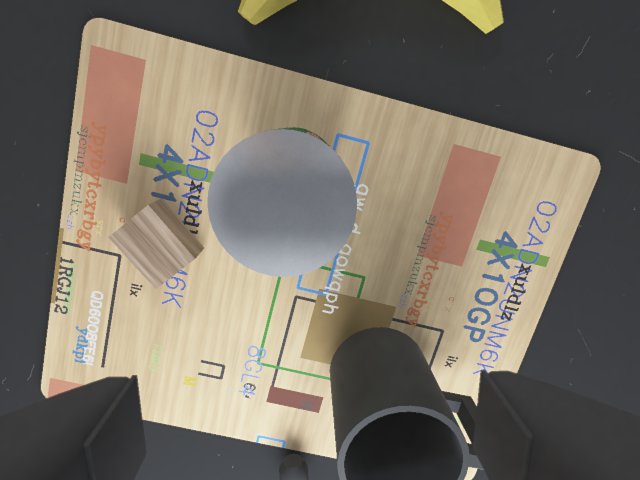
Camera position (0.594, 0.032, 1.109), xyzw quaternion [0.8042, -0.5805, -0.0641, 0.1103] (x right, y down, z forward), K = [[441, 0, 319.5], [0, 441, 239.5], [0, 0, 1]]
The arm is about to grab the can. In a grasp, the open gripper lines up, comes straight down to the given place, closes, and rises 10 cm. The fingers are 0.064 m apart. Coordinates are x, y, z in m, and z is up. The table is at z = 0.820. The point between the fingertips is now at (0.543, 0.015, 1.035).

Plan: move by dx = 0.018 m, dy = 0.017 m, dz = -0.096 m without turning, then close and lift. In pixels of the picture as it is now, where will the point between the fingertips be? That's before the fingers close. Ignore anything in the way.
(281, 207)

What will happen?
It's held firmly, and lifts cleanly.
